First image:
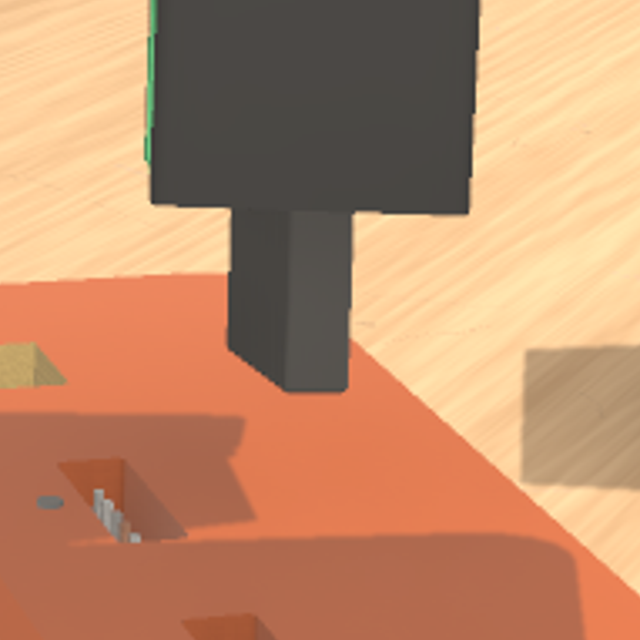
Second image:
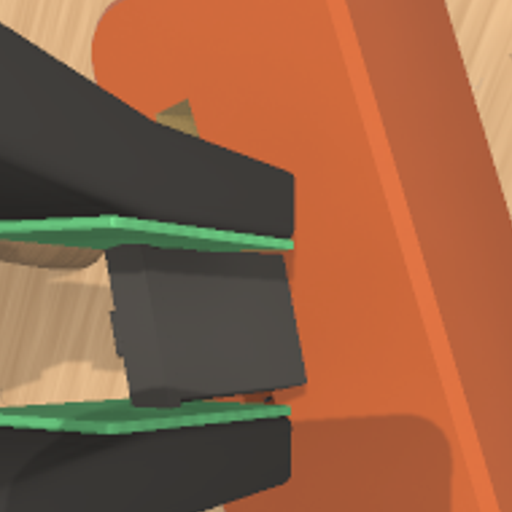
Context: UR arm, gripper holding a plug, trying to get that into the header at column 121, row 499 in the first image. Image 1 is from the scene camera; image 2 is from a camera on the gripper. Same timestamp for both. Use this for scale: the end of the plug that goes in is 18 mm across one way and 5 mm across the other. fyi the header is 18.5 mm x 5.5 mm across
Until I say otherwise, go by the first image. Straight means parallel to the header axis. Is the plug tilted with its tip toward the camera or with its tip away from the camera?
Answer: It's tilted 7° with its tip toward the camera.

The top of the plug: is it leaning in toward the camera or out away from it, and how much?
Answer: Out away from the camera, 7 degrees

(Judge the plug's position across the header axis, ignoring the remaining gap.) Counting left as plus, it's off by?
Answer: -12 mm

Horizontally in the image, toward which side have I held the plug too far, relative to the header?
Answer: The right.

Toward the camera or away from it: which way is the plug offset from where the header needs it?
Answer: Away

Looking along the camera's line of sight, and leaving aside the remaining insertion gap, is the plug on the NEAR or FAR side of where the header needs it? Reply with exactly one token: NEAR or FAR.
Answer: FAR

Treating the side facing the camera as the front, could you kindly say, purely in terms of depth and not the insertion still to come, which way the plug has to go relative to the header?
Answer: Toward the front
